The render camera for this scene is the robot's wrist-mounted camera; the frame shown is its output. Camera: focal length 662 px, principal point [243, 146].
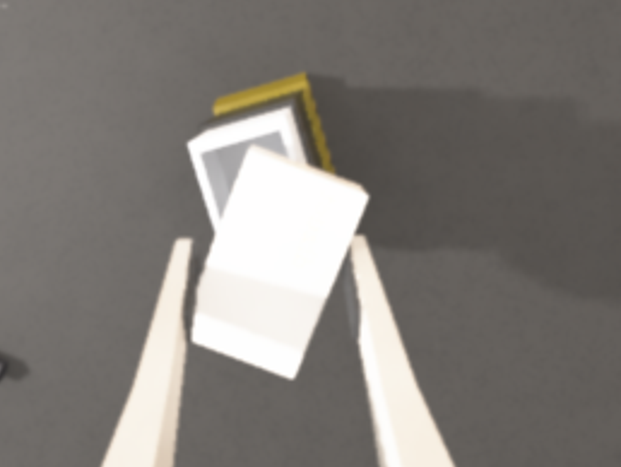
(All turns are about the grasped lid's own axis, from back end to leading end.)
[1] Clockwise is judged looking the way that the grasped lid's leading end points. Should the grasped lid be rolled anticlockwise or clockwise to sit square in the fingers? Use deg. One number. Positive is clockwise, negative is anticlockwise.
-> -22
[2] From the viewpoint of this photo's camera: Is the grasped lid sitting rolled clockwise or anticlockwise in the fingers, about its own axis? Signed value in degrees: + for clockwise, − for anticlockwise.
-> 22
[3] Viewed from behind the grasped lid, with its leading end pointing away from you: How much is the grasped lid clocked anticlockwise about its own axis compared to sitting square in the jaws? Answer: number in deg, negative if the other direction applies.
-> -22
